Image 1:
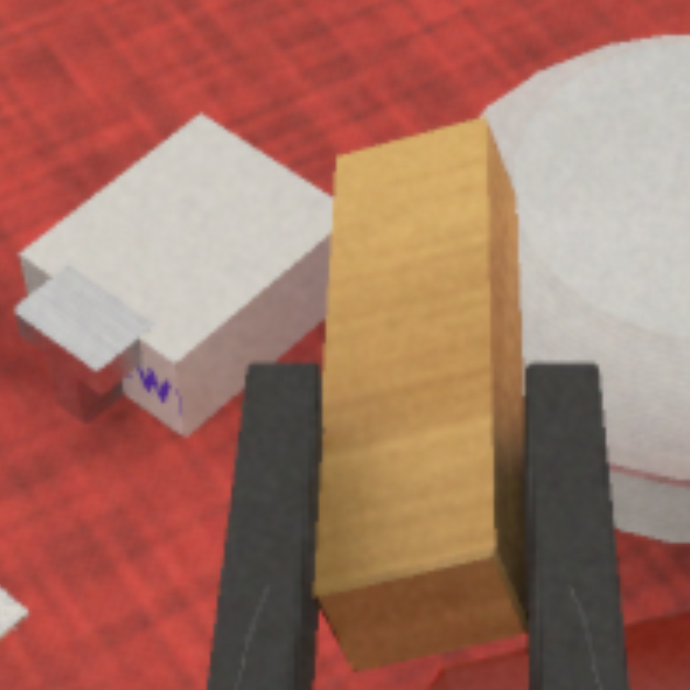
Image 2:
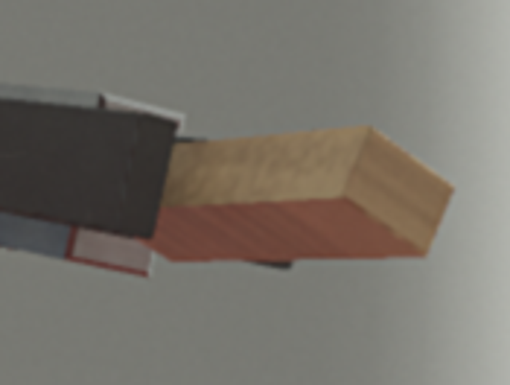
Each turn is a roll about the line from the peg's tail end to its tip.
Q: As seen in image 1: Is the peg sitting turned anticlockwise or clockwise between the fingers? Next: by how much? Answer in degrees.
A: Anticlockwise, 18 degrees
